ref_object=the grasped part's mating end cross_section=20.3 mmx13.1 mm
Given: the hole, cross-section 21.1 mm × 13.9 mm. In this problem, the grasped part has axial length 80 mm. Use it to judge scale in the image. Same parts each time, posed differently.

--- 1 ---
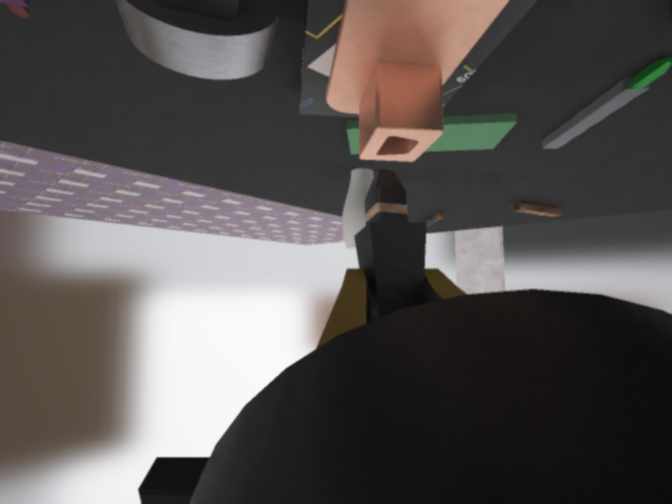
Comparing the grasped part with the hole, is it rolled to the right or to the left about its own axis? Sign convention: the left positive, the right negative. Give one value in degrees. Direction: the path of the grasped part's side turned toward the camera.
-2
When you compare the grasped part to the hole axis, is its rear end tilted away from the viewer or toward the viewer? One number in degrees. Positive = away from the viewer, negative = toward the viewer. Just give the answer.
-2
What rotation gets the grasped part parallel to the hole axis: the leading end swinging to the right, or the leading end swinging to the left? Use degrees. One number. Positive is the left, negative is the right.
-2
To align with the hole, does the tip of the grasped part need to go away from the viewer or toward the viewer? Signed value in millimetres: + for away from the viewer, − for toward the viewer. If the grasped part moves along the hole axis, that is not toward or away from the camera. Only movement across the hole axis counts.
3
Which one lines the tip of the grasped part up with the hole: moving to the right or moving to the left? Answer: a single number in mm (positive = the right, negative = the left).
6
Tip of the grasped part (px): (384, 173)

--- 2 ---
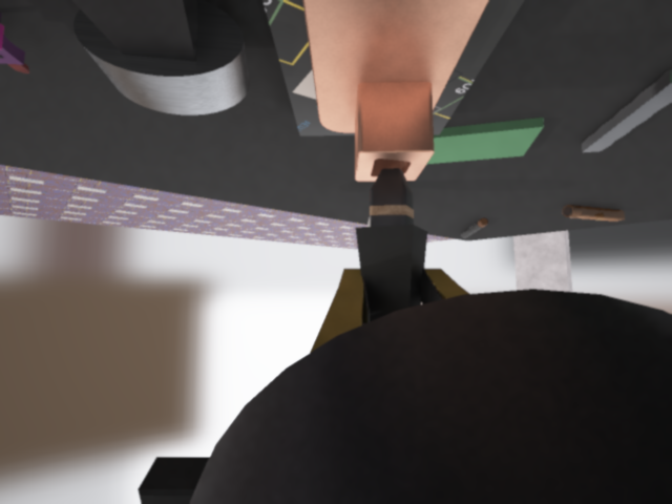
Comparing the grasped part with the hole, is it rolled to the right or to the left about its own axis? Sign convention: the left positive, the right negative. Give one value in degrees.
24
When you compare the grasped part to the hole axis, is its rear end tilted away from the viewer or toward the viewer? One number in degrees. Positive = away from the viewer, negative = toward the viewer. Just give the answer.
3
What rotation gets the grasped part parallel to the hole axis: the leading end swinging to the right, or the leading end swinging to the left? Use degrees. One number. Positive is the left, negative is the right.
1
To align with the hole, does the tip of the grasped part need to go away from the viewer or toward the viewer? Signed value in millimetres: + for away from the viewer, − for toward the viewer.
-2
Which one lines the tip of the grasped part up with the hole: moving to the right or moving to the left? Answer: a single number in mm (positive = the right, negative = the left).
-1
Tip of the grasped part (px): (393, 171)

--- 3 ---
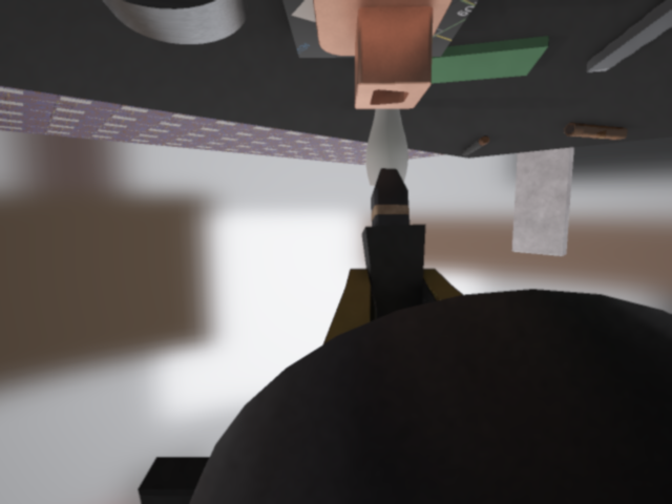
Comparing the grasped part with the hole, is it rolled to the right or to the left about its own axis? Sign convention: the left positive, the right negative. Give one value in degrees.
0
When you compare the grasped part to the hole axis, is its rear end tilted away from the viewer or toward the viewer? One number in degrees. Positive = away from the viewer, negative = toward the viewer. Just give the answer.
-10
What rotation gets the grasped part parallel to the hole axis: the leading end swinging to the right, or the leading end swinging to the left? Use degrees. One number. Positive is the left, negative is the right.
-3
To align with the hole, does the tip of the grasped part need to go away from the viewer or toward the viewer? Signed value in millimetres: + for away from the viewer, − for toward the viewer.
5
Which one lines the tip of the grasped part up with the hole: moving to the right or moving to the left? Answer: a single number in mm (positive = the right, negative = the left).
0
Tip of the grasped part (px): (387, 171)

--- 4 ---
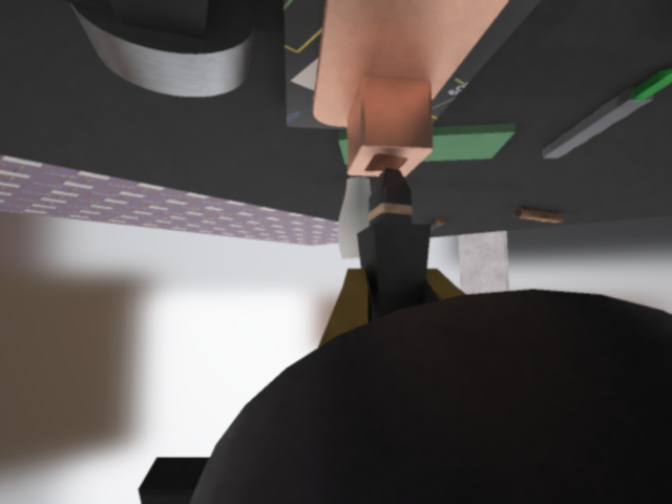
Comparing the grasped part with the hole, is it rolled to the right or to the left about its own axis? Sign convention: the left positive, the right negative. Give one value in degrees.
-3
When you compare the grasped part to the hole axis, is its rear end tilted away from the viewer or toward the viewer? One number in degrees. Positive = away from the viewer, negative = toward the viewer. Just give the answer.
0
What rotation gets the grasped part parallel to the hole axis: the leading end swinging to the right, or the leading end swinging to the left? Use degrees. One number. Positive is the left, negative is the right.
0
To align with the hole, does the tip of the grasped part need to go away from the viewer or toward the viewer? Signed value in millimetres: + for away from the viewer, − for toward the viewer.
-2
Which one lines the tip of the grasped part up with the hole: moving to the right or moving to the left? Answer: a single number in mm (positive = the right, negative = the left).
-1
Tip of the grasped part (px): (390, 172)

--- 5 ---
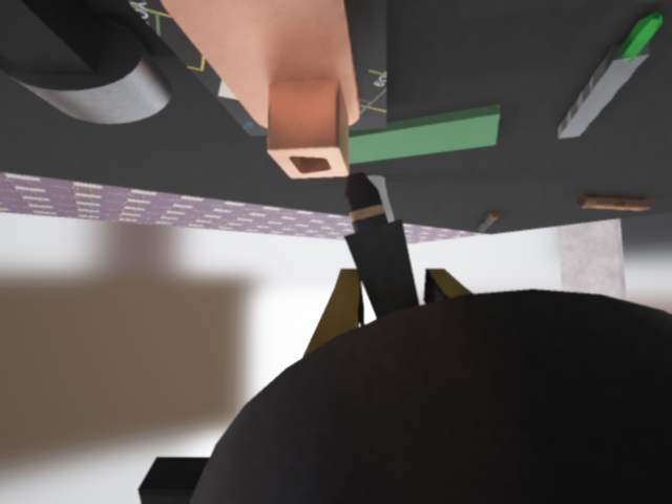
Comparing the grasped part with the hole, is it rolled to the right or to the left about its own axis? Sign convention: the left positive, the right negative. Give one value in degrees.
-3
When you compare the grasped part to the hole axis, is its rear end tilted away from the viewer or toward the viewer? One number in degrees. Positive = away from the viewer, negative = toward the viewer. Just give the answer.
0
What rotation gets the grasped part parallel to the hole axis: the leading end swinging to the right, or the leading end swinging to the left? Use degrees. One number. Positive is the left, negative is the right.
-16
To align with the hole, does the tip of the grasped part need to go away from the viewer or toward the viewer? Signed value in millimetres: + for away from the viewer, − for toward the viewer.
-2
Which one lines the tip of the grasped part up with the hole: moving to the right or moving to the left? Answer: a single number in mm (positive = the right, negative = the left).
-17
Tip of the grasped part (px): (355, 176)

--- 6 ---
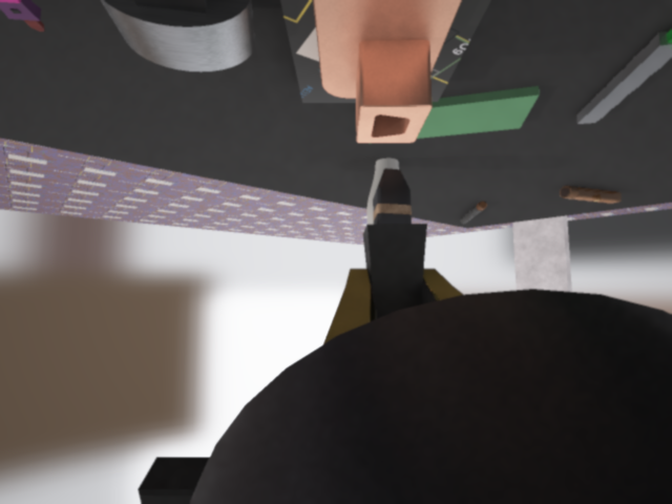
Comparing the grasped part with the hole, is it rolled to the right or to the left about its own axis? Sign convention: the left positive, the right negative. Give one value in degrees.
0
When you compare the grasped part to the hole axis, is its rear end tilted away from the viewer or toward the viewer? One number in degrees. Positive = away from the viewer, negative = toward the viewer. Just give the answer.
0
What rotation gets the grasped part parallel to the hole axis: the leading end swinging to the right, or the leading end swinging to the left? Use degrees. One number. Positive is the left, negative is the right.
0
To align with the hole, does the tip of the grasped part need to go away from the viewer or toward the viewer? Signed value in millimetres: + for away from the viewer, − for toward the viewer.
0
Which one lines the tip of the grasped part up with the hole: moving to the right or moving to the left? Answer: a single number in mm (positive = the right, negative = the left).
0
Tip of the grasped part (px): (391, 172)

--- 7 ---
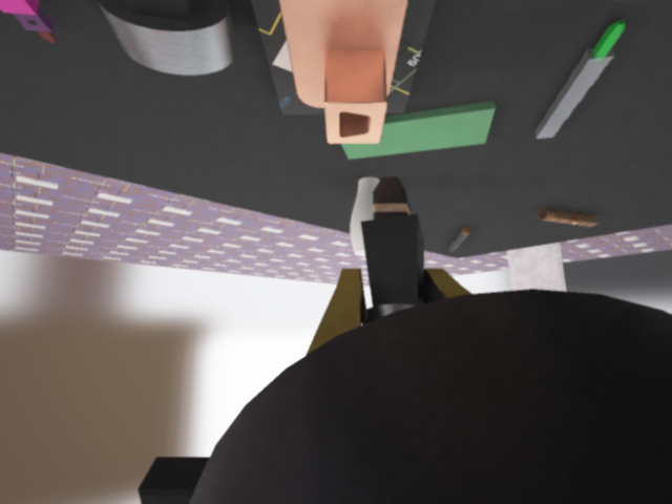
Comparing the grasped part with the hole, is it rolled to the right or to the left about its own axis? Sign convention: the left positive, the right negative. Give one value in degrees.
17
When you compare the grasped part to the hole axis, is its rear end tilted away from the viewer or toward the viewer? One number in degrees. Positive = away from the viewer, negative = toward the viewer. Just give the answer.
-8
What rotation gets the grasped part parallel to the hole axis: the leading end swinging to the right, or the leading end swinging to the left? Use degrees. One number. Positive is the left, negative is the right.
-1
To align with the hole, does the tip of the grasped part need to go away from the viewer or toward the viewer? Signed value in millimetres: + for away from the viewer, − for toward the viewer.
1
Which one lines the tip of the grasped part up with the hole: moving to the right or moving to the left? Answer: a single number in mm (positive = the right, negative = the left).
-15
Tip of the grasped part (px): (391, 181)

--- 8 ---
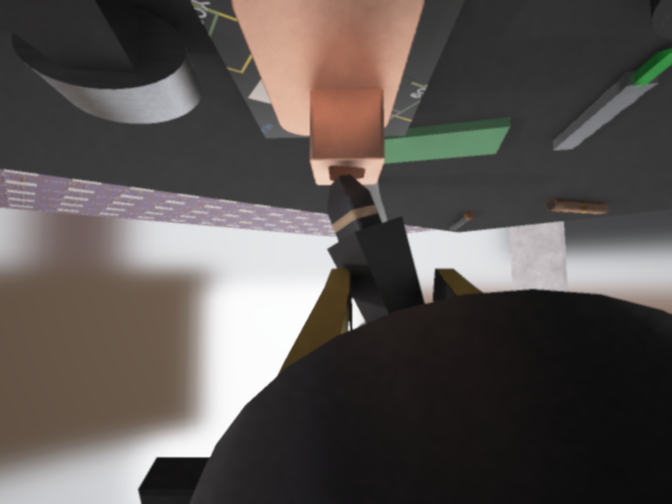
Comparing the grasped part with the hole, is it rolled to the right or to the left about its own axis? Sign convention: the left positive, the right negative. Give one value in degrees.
-25
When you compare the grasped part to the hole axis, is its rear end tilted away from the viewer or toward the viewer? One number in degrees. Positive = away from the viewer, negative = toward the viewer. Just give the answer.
0
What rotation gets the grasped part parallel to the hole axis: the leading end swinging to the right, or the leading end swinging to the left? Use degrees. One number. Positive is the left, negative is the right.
-21
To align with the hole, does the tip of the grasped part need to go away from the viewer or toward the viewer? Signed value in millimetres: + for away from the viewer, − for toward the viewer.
-2
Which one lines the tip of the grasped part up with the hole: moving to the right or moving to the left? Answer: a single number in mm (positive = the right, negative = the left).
2
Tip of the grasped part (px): (341, 179)
